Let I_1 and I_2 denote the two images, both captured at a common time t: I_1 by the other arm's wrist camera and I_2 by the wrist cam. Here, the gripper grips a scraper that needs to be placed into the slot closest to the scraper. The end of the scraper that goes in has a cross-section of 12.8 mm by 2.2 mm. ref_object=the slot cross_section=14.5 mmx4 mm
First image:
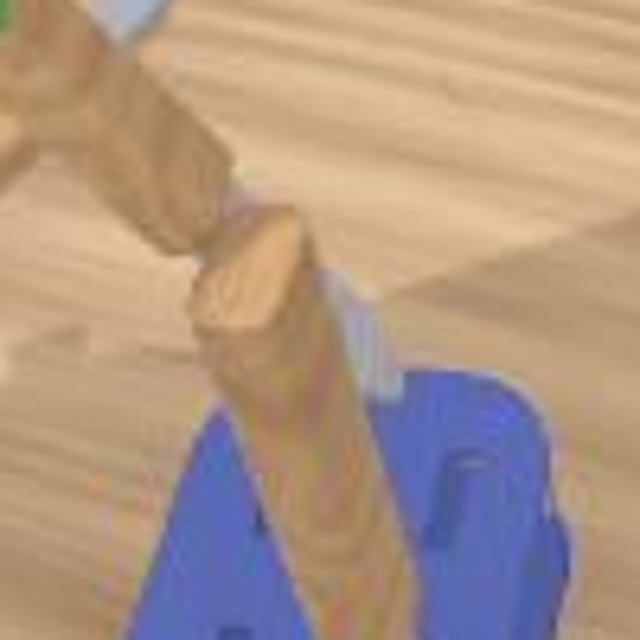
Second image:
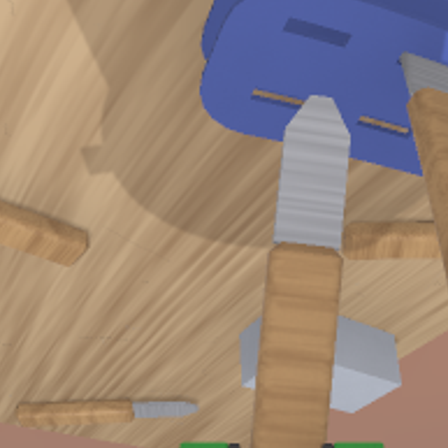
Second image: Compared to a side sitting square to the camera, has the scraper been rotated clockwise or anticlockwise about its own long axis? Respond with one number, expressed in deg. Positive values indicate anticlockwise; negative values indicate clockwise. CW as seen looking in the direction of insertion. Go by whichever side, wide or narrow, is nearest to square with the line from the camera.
-9
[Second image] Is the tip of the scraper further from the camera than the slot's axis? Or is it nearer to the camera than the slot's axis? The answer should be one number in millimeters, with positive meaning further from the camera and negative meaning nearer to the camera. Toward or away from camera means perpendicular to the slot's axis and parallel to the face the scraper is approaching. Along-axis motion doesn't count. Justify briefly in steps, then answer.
The second image: tip at (321, 97), slot at (317, 32)
The first image: tip at (398, 389), slot at (449, 499)
Let g be the gap along the axis, d the offset away from the second image's camera, and s the offset to the right in the second image
s ≈ -1.3 mm
In the second image it looks 13.4 mm out along the axis: 0.58 g + 0.81 d + 0.01 s = 13.4
In the first image it looks -2.3 mm across the axis (right is positive): -1.0 d + 0.09 s = -2.3
Solving: g = 20.1 mm, d = 2.2 mm
Answer: +2.2
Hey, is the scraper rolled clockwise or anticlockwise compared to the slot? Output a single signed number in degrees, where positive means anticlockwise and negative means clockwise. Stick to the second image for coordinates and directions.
+12
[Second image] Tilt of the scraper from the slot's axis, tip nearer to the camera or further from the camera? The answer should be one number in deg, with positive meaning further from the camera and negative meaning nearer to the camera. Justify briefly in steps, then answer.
If it were straight, the scraper would be seen about 41° from end-on
It's seen about 67° from end-on
Its back end leans 67 - 41 = 26° further from the camera, so its tip points nearer to the camera
Answer: -26
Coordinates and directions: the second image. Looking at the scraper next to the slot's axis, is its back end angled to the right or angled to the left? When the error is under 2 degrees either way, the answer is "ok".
Left
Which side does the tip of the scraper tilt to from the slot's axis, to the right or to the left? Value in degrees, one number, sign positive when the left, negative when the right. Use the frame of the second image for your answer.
-13
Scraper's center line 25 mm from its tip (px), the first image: (250, 252)
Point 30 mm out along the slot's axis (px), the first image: (403, 330)
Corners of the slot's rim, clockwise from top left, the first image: (446, 449), (478, 451), (452, 550), (419, 548)
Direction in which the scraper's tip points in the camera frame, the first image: [0.54, 0.52, 0.67]
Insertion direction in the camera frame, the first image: [0.07, 0.57, 0.82]
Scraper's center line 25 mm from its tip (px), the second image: (309, 214)
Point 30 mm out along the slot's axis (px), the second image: (331, 121)
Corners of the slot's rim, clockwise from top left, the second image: (289, 16), (352, 34), (344, 47), (282, 30)
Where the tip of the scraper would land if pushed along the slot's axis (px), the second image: (312, 40)
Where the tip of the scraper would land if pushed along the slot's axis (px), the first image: (429, 497)
